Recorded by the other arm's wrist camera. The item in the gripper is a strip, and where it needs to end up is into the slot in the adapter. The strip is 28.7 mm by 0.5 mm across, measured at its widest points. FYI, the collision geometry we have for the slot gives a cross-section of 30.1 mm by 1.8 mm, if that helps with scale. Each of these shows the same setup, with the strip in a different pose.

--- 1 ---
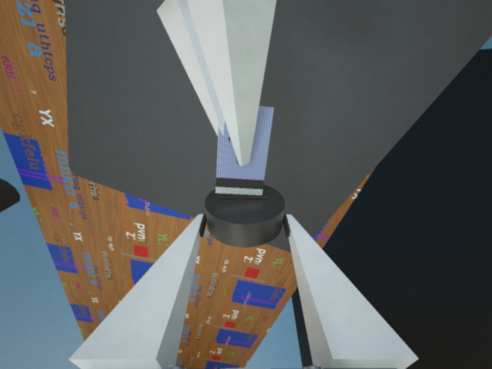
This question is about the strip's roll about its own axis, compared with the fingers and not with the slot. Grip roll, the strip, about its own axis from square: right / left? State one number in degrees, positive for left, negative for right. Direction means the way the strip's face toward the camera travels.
+30
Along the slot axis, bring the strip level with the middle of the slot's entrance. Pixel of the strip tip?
(239, 199)

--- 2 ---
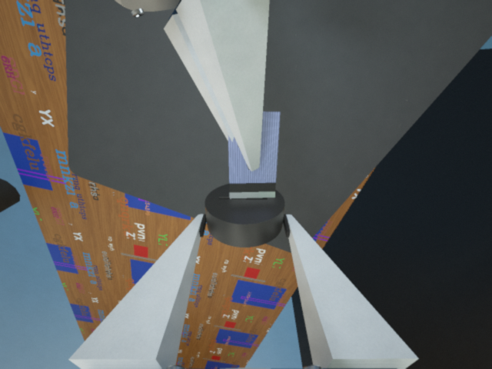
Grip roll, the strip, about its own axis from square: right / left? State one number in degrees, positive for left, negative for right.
+23
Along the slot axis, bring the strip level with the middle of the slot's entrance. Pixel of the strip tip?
(252, 198)

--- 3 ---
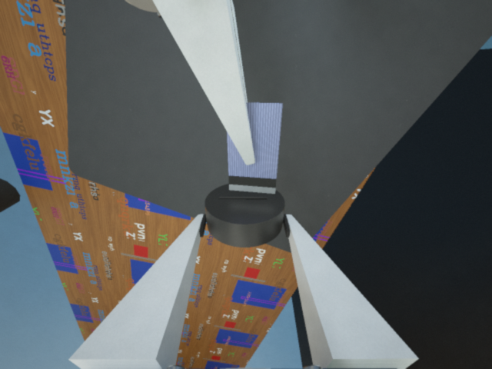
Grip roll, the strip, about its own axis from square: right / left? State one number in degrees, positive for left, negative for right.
+7
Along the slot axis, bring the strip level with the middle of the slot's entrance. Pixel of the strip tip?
(251, 198)

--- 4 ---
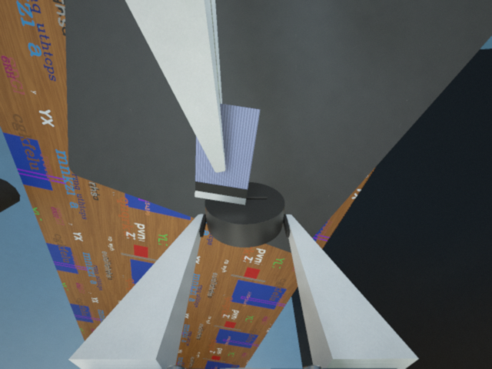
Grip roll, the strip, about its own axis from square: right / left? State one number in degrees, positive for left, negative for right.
+7
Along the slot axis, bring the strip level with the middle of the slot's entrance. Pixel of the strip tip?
(220, 208)

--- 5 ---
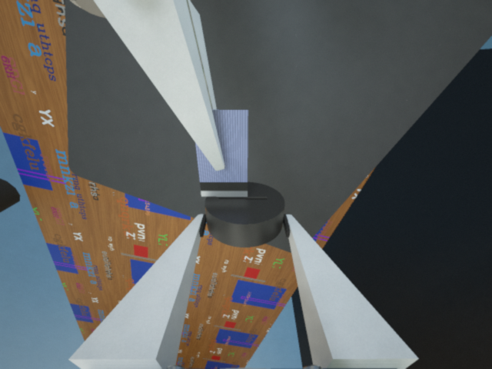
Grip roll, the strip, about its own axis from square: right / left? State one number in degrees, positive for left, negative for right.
0
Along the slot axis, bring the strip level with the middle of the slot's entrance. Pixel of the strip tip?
(224, 198)

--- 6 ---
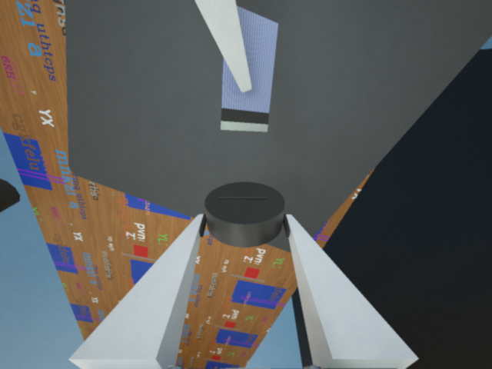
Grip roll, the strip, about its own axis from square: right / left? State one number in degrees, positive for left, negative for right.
-31
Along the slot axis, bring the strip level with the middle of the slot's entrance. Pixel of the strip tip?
(245, 199)

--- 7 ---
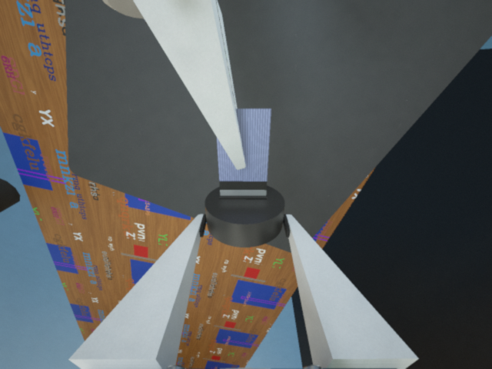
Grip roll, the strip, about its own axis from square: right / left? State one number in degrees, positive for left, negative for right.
0
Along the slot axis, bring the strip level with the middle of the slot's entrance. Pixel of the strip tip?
(243, 198)

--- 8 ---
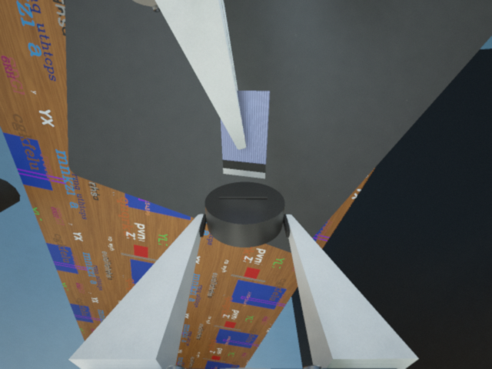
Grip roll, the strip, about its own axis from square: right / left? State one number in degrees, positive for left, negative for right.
+16
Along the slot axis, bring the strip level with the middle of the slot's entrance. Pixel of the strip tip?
(243, 189)
